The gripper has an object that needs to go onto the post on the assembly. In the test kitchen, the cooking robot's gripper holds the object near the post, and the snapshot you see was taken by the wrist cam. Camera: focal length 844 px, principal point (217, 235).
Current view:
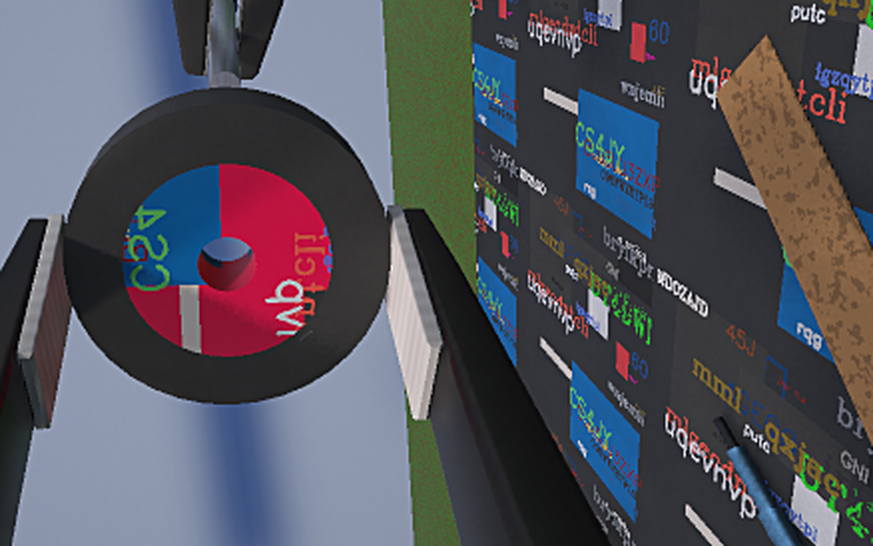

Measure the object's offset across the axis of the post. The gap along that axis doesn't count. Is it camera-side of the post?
Yes.
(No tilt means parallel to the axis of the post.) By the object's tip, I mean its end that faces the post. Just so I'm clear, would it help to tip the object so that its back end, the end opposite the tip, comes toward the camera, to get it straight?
No
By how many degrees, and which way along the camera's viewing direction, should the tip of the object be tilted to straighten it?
9° toward the camera
